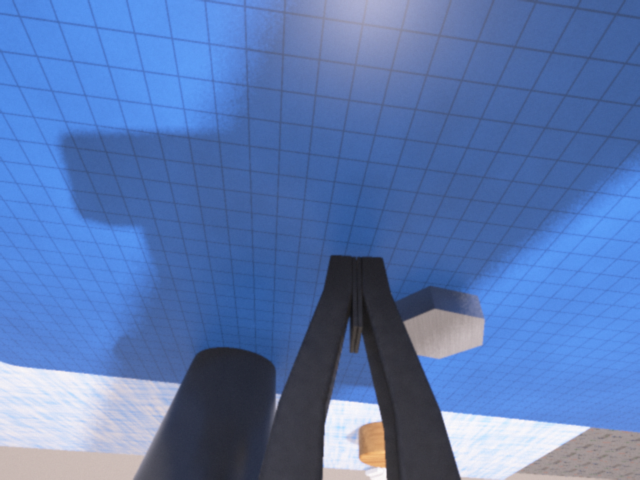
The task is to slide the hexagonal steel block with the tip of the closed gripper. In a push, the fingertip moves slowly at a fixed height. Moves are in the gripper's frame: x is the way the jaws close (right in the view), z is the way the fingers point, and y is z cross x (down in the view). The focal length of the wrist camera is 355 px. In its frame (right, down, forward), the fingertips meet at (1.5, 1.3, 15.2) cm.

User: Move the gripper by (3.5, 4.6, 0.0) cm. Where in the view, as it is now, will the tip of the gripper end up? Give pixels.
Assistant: (416, 330)

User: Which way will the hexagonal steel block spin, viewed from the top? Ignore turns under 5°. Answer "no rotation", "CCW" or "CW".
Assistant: CCW
